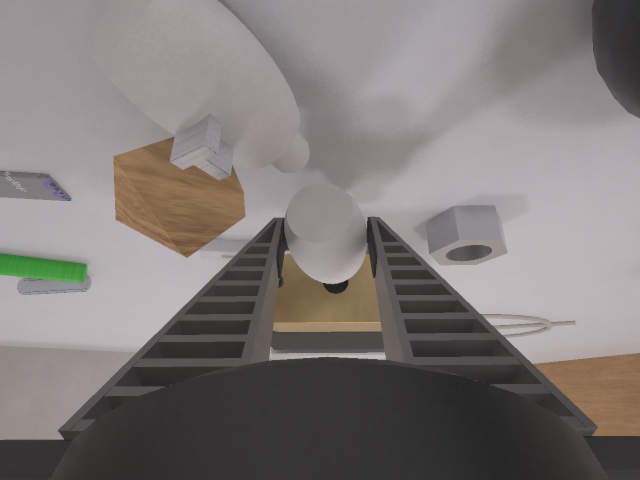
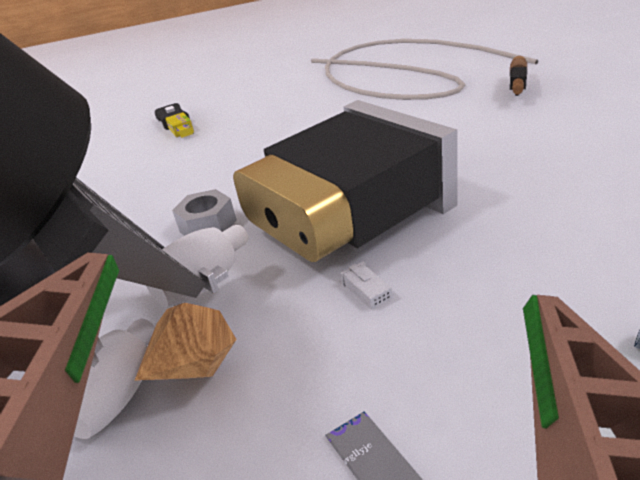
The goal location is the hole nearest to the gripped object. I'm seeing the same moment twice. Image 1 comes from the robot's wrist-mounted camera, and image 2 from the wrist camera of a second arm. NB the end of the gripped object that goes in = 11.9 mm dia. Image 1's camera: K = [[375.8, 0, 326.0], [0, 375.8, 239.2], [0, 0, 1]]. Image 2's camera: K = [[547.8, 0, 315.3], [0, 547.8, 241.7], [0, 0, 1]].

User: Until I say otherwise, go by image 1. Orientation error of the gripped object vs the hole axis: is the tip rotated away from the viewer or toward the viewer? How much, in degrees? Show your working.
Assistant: Tip at [336, 268]
50 mm back along its center line: [321, 218]
If it were straight, that would be at [340, 217]
The difference has a component of 1.6 px toward the viewer
At about 2.73 px/mm, that's 1.6 / 2.73 = 0.6 mm
Its tail end leans asin(0.6 / 50) = 1° that way, so its tip points away from the viewer
So: away, 1°
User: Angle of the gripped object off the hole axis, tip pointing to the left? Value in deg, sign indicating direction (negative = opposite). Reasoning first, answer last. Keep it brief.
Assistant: Tip at [336, 268]
50 mm back along its center line: [321, 218]
If it were straight, that would be at [340, 217]
The difference has a component of 18.2 px to the left
At about 3.06 px/mm, that's 18.2 / 3.06 = 5.9 mm
Its tail end leans asin(5.9 / 50) = 7° that way, so its tip points to the right
So: -7
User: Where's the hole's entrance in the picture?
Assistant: [335, 281]
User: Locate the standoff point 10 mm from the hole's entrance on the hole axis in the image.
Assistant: [336, 274]
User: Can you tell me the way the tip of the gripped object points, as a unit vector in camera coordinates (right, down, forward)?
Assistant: [0.12, 0.40, 0.91]
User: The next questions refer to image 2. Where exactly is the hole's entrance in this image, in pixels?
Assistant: [271, 217]
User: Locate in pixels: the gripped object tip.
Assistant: [242, 232]
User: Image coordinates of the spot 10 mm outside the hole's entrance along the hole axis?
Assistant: [256, 225]
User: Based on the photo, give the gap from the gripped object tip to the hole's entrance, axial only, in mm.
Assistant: 18.7 mm
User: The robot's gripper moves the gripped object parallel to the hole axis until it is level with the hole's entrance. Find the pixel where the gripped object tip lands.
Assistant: [271, 217]
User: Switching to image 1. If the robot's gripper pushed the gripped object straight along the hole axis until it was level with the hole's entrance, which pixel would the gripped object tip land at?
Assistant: [336, 281]
